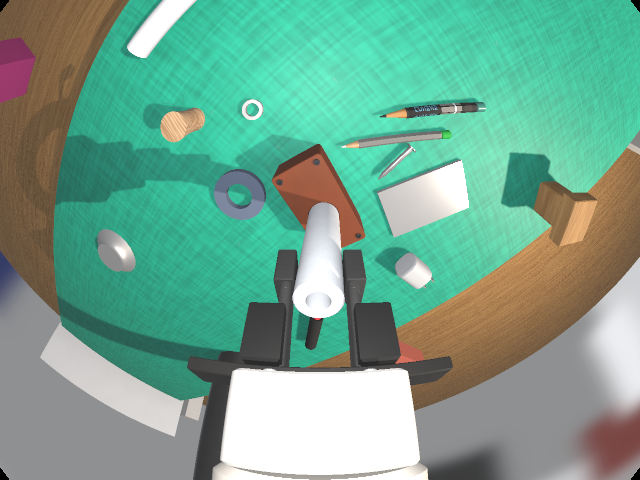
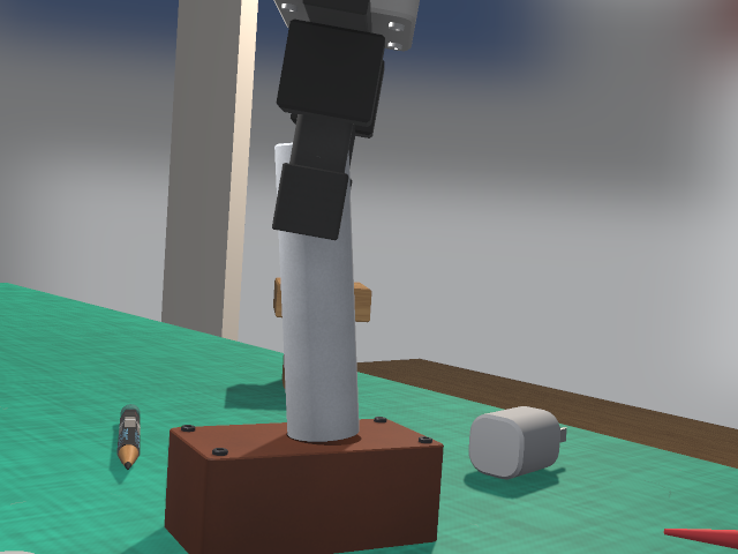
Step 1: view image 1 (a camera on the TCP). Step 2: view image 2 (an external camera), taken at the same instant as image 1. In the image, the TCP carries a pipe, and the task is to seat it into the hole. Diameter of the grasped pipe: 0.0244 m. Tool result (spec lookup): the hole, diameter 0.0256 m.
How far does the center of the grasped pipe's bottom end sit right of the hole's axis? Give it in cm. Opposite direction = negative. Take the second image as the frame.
-0.02

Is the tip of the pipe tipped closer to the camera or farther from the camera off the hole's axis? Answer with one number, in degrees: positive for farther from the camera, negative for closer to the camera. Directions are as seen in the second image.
2

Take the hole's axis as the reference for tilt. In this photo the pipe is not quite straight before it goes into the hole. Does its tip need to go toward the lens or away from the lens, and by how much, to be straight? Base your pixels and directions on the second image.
Toward the lens, 2°

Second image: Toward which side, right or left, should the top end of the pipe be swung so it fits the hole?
right

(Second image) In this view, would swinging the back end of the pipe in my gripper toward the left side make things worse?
Yes
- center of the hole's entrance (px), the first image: (323, 216)
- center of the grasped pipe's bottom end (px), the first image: (323, 216)
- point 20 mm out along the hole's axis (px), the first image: (324, 229)
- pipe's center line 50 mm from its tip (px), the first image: (321, 249)
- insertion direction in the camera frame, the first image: [0.00, -0.58, 0.82]
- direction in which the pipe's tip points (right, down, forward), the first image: [0.04, -0.49, 0.87]
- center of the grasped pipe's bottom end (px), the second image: (323, 431)
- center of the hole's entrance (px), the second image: (323, 436)
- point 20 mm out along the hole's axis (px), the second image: (327, 378)
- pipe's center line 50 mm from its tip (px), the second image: (317, 285)
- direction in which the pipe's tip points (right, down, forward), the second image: [0.04, 0.99, 0.10]
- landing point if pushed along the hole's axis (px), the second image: (323, 436)
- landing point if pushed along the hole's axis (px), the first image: (323, 215)

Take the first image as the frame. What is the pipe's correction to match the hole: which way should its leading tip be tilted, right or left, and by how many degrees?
Left, 2 degrees

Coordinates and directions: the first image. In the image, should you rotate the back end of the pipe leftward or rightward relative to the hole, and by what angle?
Rightward, 2°
